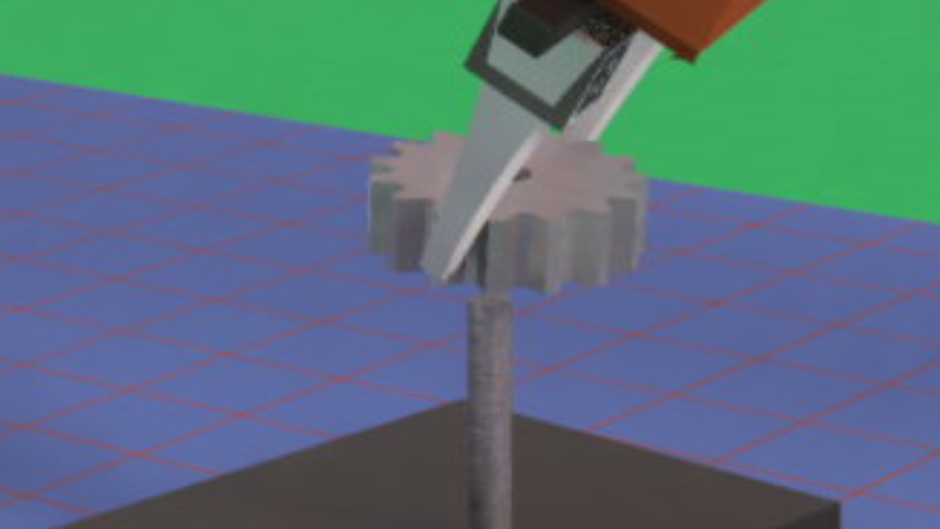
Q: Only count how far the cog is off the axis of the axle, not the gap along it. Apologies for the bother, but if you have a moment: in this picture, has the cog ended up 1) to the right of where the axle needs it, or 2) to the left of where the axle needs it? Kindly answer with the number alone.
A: 1

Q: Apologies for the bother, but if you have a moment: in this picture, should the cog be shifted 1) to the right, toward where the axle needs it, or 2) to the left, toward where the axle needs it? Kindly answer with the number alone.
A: 2

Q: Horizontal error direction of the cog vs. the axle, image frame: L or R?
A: R

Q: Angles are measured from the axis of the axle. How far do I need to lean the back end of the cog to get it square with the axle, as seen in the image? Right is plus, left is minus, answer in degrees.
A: -3°

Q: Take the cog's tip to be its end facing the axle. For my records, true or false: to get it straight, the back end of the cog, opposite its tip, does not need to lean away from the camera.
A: False
